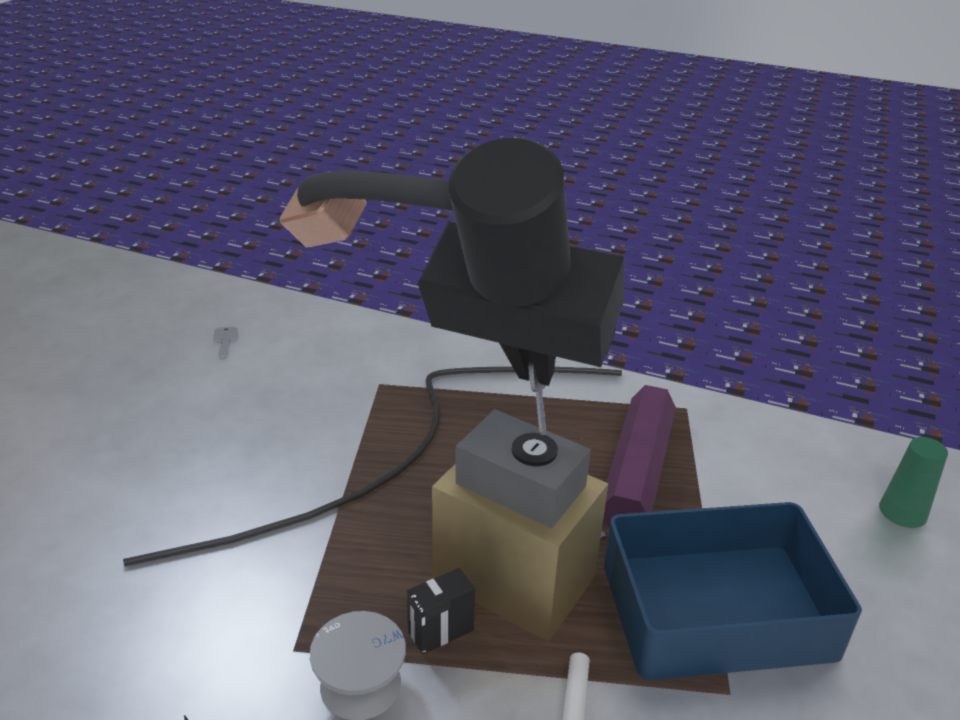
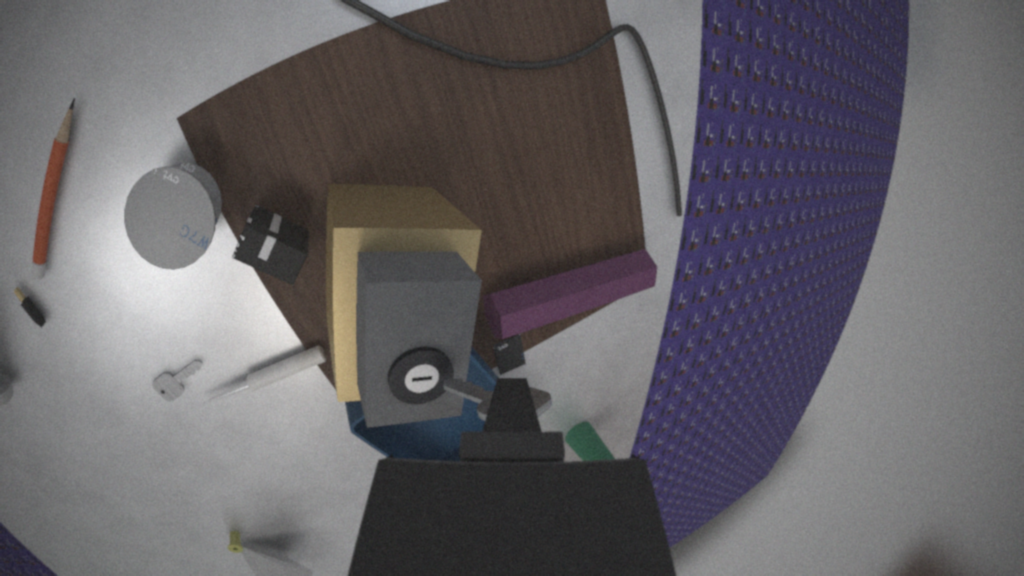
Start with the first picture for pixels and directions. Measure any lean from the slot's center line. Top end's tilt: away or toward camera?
away
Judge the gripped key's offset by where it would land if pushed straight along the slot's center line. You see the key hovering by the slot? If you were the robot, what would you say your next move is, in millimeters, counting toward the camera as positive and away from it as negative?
+8.9 mm
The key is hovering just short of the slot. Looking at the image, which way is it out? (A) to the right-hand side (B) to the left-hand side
A
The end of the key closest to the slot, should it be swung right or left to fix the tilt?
It should be swung left.
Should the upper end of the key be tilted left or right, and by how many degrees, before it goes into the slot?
Right, 10 degrees
